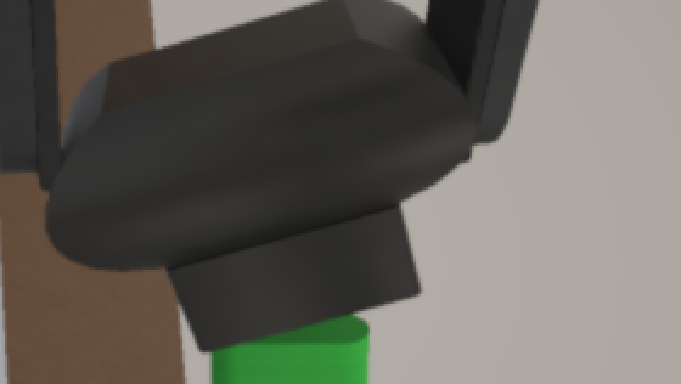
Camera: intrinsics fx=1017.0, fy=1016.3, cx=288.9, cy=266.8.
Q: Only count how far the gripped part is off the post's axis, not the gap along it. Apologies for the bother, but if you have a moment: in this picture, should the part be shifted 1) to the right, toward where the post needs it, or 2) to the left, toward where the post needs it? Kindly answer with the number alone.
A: 2
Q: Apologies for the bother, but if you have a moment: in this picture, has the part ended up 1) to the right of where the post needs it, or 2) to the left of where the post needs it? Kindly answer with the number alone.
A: 1
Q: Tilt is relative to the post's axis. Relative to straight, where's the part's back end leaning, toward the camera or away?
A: It's leaning toward the camera.
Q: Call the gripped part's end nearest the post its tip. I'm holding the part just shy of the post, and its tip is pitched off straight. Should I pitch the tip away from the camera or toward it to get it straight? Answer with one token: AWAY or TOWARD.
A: TOWARD
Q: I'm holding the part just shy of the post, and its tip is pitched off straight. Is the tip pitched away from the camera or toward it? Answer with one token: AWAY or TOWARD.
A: AWAY
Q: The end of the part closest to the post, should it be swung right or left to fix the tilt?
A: It should be swung left.
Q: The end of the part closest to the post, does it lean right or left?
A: It leans right.
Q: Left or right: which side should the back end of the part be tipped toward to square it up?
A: Right
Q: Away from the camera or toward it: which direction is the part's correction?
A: Toward the camera.
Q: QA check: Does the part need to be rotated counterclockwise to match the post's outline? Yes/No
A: No
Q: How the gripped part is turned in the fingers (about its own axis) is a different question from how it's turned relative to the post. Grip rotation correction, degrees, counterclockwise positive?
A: +12.6°
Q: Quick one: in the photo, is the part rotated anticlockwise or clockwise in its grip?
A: It's rotated clockwise in its grip.
